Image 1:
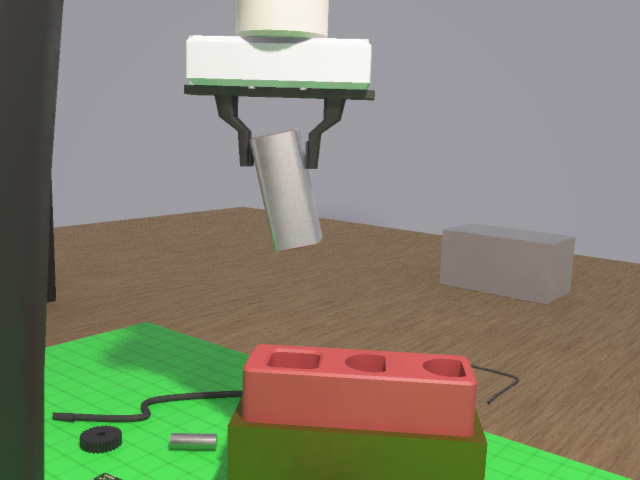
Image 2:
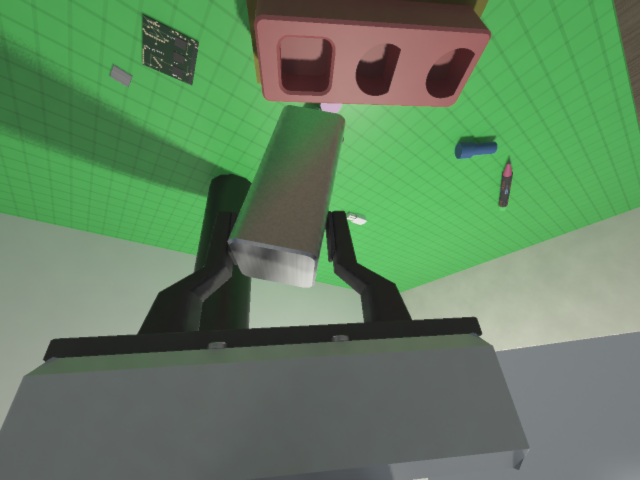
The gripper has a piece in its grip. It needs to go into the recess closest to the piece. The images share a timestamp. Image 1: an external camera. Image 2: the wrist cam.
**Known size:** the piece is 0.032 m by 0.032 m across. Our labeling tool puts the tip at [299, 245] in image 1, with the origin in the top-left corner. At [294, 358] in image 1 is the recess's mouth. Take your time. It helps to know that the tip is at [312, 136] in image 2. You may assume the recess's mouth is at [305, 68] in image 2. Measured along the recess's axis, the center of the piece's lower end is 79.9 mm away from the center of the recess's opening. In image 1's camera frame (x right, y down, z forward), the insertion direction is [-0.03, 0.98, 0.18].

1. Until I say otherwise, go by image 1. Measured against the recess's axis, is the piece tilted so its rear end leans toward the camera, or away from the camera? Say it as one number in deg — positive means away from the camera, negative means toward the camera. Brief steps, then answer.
If it were straight, the piece would be seen about 80° from end-on
It's seen about 82° from end-on
Its rear end leans 82 - 80 = 2° away from the camera, so its tip points toward the camera
So: 2
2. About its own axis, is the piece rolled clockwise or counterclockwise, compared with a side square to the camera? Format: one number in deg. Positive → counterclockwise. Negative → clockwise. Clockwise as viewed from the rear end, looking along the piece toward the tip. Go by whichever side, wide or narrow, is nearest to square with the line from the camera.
-8
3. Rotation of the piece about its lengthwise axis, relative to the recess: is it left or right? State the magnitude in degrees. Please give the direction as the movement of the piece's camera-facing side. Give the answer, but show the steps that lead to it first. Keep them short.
Across its tip, its midline runs from [278, 249] to [320, 241]
Matched to the recess, that would run from [278, 249] to [320, 241]
So it's rolled about 0°
So: 0 degrees
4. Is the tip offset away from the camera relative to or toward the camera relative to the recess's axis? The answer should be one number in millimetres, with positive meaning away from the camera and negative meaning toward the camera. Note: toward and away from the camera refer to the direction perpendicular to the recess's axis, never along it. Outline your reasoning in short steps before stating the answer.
Image 1: tip at [299, 245], recess at [294, 358]
Image 2: tip at [312, 136], recess at [305, 68]
Let g be the gap along the axis, d the offset away from image 1's camera, and s the offset to the right in image 1
s ≈ 1.2 mm
In image 1 it looks 77.7 mm out along the axis: 0.94 g + 0.34 d = 77.7
In image 2 it looks 30.3 mm out along the axis: 0.46 g - 0.89 d - 0.01 s = 30.3
Solving: g = 80.0 mm, d = 7.3 mm
So: 7.3
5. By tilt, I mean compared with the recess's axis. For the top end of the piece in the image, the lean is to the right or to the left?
left
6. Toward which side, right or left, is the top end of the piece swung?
left
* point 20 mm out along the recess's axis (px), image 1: [294, 331]
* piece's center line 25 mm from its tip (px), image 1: [291, 210]
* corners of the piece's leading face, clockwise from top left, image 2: [284, 104], [344, 115], [336, 162], [286, 153]
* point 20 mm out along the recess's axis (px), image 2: [307, 84]
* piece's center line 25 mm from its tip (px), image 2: [303, 169]
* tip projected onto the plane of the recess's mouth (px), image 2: [306, 56]
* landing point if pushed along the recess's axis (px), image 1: [296, 354]
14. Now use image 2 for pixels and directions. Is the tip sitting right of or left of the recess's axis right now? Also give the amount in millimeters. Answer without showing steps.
right, 1.2 mm
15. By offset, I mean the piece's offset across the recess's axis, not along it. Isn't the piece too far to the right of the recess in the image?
Yes
